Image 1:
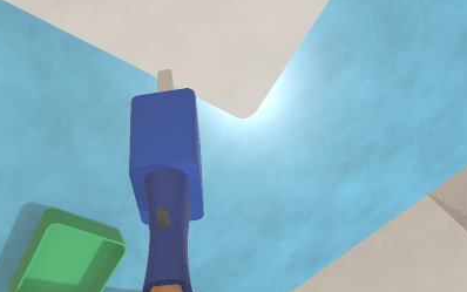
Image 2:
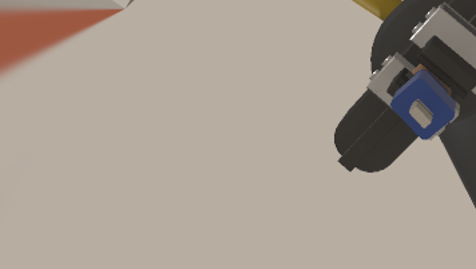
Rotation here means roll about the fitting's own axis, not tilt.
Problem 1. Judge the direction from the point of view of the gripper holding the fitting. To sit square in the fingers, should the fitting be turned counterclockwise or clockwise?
Clockwise

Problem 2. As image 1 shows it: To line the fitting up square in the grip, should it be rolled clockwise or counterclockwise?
Clockwise
